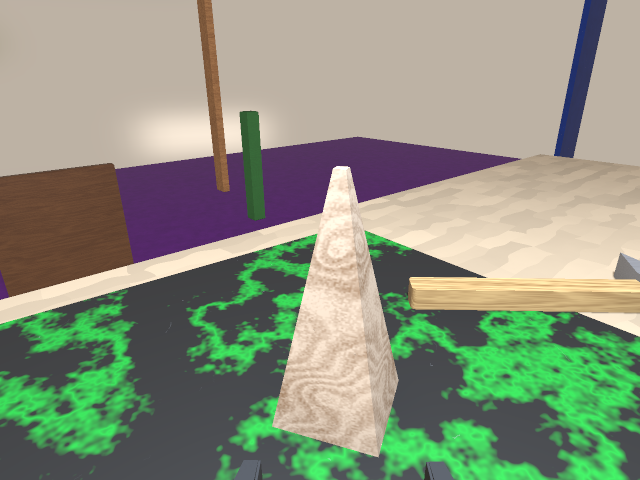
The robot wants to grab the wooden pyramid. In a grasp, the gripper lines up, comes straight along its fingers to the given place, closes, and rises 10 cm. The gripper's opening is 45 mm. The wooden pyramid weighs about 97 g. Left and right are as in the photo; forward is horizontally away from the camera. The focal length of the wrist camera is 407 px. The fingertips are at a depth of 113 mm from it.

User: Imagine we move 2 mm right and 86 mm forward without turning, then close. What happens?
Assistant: It slips out as the fingers close.

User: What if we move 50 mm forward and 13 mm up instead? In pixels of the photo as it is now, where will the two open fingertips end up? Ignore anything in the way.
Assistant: [277, 329] and [396, 330]
